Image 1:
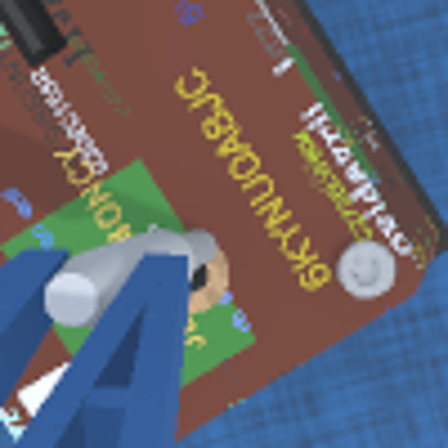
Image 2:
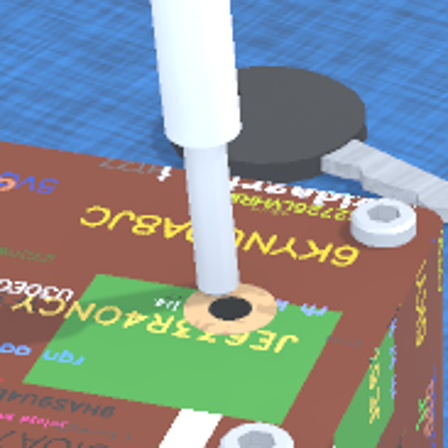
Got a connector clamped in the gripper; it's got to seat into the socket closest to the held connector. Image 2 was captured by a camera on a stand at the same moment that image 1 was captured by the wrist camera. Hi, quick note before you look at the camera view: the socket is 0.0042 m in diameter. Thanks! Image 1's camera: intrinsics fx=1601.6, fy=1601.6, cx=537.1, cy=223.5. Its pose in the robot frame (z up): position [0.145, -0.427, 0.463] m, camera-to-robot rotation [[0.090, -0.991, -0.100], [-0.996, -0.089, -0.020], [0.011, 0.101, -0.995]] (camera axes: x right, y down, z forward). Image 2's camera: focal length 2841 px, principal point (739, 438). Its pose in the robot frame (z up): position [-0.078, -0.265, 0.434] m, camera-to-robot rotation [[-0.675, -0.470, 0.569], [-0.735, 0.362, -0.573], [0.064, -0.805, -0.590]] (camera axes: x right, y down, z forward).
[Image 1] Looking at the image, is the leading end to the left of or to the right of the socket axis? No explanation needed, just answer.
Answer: right
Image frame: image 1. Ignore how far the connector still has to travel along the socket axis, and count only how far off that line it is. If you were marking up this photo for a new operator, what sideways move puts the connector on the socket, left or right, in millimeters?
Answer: Left, 1 mm
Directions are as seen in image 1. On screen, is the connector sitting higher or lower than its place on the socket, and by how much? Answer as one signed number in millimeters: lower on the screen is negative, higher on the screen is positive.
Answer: +3 mm
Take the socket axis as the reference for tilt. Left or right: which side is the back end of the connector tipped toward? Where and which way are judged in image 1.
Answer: Left
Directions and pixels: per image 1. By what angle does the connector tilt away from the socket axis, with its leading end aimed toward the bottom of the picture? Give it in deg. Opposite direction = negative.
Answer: +1
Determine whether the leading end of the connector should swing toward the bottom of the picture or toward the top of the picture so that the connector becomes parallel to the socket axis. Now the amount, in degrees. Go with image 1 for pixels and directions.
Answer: 1° up
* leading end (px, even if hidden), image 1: (200, 246)
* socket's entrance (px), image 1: (190, 274)
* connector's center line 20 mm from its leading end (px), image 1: (156, 264)
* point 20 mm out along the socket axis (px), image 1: (151, 300)
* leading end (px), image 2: (218, 288)
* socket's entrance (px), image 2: (230, 308)
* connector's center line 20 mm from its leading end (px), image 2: (201, 110)
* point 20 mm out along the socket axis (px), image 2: (221, 129)
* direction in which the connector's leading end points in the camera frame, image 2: [-0.03, 0.80, 0.60]
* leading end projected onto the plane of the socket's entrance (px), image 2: (218, 290)
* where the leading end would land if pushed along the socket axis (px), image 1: (201, 246)
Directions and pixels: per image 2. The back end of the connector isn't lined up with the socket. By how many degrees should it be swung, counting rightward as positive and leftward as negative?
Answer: +2°
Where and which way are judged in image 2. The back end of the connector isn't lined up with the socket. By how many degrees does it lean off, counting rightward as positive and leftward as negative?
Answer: -2°
